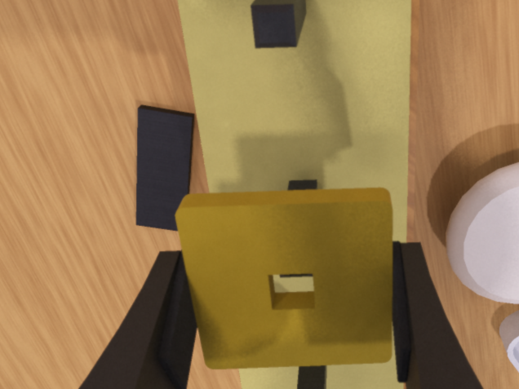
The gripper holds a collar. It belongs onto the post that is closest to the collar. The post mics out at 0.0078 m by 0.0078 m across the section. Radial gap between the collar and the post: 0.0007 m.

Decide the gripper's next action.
It's lined up and straight, so slide it straight on.

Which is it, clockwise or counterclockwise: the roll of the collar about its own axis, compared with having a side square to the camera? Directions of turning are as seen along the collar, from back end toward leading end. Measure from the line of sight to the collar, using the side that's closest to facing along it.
Counterclockwise
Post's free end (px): [295, 266]
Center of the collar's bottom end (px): [294, 275]
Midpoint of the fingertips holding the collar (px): [294, 262]
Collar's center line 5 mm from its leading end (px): [292, 288]
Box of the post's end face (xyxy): [282, 256, 307, 276]
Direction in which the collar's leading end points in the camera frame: [-0.03, -0.47, 0.88]
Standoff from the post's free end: 3 mm
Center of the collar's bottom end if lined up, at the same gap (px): [294, 273]
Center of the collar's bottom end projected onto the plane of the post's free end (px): [294, 267]
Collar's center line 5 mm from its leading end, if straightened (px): [292, 288]
